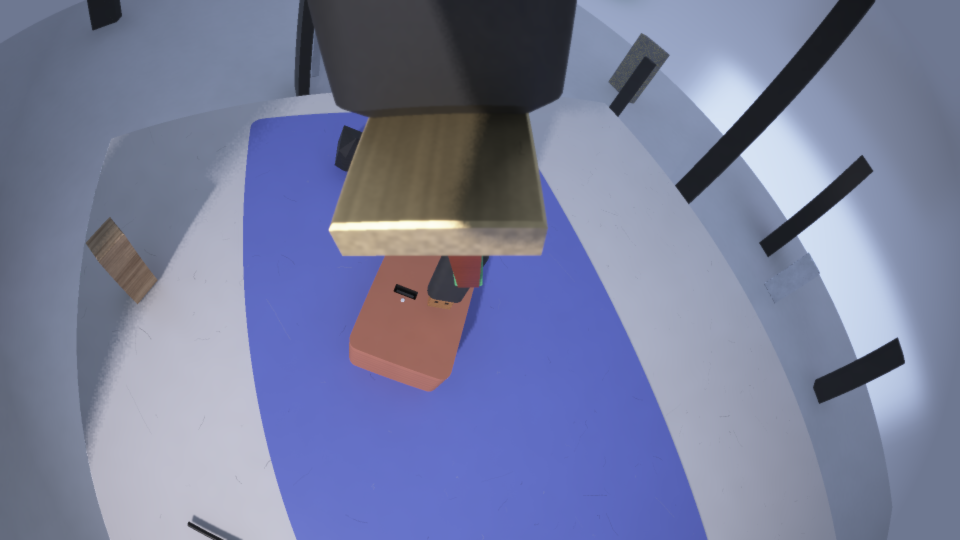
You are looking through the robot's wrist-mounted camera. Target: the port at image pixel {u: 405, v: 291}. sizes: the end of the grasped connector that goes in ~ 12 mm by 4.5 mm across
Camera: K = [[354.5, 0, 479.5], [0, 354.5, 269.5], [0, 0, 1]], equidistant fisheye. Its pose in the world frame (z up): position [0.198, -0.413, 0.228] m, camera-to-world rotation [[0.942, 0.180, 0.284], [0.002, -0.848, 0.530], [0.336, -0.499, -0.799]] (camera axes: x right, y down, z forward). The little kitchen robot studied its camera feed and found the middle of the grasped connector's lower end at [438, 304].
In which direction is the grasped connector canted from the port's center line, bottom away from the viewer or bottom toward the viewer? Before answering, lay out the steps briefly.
Bottom at [438, 304]
20 mm back along its center line: [449, 284]
If it were straight, that would be at [449, 286]
The difference has a component of 1.7 px away from the viewer
At about 1.81 px/mm, that's 1.7 / 1.81 = 0.9 mm
Its back end leans asin(0.9 / 20) = 3° that way, so its bottom points toward the viewer
Final answer: toward

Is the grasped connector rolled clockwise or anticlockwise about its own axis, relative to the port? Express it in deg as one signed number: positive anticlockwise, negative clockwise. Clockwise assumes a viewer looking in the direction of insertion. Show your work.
Across its bottom, its midline runs from [427, 302] to [450, 305]
Matched to the port, that would run from [427, 300] to [449, 308]
So it's rolled about 13° anticlockwise
Final answer: 13

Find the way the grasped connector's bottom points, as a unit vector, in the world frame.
[-0.01, -0.05, -1.00]

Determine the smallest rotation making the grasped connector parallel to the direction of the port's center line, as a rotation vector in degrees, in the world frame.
[3, -1, 0]

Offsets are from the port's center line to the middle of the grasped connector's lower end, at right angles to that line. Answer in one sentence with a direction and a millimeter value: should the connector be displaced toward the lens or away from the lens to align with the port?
It should be displaced 1.9 mm away from the lens.

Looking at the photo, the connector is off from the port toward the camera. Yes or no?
Yes

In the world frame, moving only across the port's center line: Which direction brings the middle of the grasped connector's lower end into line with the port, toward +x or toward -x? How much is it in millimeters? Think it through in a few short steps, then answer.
Move to the right ≈ -18.4 mm, along [0.96, -0.30, 0.00]
Move away from the viewer ≈ 1.9 mm, along [0.30, 0.96, 0.00]
x: -18.4 × 0.96 + 1.9 × 0.3 = -17.1 mm
Final answer: -x, 17.1 mm

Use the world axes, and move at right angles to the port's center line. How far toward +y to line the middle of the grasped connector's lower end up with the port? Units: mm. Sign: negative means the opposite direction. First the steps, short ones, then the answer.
Move to the right ≈ -18.4 mm, along [0.96, -0.30, 0.00]
Move away from the viewer ≈ 1.9 mm, along [0.30, 0.96, 0.00]
y: -18.4 × -0.3 + 1.9 × 0.96 = 7.3 mm
Final answer: 7.3

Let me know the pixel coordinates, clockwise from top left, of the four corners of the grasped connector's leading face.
[427, 298], [450, 302], [449, 309], [427, 306]

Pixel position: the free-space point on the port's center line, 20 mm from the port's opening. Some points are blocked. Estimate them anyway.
[412, 273]

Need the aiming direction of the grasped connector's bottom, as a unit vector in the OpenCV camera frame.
[-0.35, 0.54, 0.77]

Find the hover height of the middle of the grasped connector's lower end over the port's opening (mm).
6.6 mm

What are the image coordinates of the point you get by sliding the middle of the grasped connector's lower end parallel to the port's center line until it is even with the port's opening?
[435, 309]

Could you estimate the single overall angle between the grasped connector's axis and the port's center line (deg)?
3°
